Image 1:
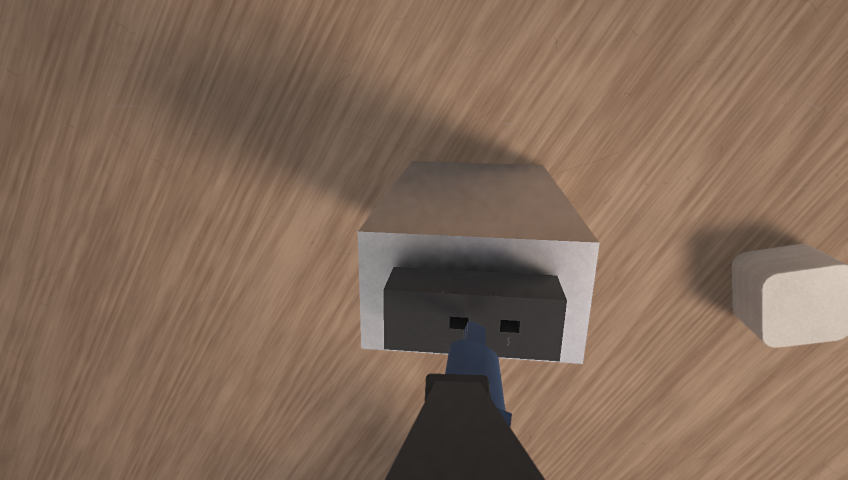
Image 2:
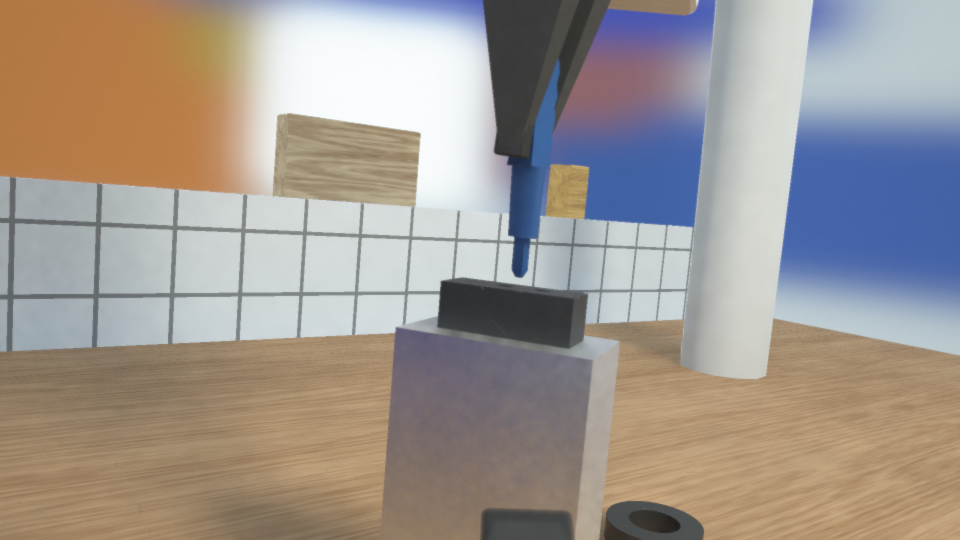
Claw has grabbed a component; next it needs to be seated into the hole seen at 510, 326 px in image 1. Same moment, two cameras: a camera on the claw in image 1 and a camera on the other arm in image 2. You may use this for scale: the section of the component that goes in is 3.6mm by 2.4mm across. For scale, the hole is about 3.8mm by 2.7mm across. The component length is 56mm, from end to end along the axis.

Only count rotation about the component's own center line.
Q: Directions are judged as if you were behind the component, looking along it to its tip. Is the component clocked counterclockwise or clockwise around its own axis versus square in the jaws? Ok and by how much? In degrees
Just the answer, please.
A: clockwise, 19°
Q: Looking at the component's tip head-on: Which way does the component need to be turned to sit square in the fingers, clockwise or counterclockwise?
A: clockwise
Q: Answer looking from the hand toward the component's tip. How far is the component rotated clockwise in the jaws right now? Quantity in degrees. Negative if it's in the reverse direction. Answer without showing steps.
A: +19
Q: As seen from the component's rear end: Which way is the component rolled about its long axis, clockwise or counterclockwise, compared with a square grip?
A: clockwise
